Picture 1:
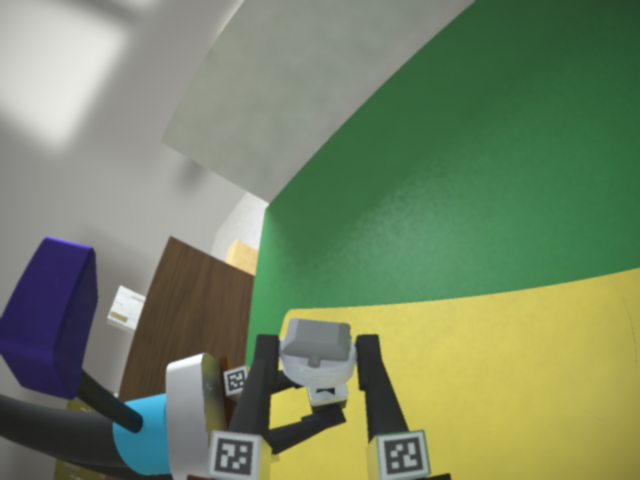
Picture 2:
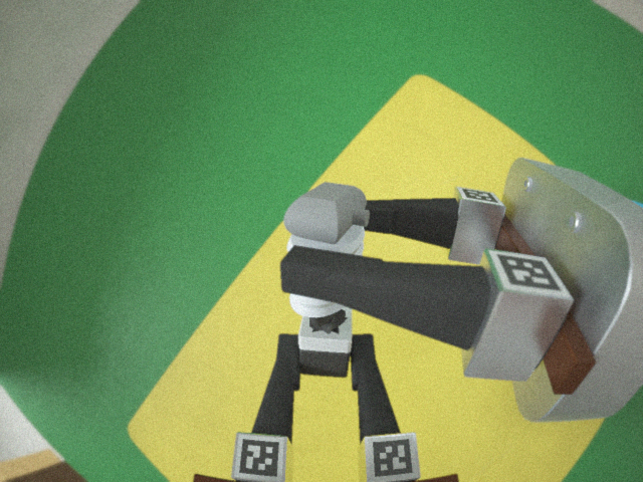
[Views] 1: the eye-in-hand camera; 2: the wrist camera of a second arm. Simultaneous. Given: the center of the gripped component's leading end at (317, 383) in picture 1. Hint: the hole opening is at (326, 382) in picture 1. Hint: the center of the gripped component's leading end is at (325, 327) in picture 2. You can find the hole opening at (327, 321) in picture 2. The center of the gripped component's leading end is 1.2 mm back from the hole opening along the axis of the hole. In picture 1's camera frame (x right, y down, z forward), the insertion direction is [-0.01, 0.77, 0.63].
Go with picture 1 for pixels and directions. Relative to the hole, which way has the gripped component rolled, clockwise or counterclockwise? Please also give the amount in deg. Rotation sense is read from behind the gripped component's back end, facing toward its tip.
Clockwise, 18°
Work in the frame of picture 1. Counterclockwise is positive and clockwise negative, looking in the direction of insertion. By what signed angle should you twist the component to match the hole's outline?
+18°
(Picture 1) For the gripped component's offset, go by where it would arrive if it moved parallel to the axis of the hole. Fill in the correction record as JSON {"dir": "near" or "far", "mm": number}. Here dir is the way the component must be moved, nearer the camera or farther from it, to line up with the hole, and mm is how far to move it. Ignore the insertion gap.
{"dir": "far", "mm": 1.0}
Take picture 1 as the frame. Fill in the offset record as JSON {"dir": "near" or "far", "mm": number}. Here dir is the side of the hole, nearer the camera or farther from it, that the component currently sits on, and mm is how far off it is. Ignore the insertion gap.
{"dir": "near", "mm": 1.0}
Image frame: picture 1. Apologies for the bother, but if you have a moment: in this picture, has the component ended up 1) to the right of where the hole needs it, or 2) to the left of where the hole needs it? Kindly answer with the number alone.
2
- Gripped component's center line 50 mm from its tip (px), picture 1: (317, 333)
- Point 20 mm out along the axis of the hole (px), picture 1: (327, 366)
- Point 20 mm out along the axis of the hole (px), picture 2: (328, 278)
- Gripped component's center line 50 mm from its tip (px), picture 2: (329, 196)
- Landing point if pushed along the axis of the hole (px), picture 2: (325, 329)
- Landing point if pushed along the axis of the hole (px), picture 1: (317, 384)
